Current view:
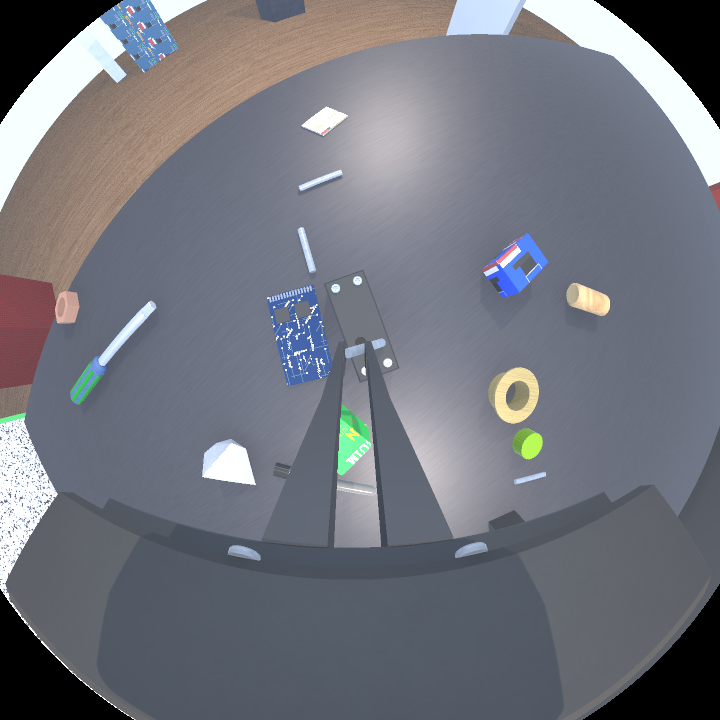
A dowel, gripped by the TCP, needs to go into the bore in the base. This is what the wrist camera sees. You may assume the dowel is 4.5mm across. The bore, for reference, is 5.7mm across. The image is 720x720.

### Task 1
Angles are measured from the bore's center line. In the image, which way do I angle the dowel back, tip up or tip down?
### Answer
Tip down
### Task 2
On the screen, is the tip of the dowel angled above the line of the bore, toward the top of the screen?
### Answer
Yes
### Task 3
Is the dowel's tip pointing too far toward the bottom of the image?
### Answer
No
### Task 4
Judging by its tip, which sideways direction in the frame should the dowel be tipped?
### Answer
Left
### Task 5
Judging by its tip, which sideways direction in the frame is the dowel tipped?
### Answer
Right
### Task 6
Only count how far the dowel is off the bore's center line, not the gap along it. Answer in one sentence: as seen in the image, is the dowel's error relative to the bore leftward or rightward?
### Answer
Its error is rightward.
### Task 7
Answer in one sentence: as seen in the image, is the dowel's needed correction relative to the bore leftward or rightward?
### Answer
Its needed correction is leftward.
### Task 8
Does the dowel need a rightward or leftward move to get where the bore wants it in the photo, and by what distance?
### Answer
Leftward, 11.6 mm
